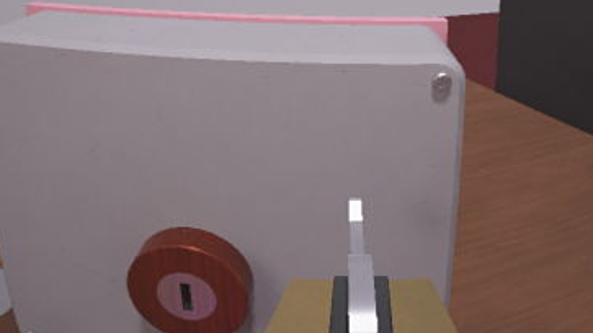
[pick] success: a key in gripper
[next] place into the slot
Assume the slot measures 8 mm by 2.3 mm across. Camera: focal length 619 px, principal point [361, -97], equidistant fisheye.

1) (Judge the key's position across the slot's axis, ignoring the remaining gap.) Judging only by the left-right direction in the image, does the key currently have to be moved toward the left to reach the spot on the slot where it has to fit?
Yes
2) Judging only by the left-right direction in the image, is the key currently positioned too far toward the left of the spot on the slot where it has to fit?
No
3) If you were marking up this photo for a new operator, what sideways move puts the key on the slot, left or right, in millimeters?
Left, 29.8 mm
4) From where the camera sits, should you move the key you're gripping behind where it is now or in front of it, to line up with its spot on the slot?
Behind
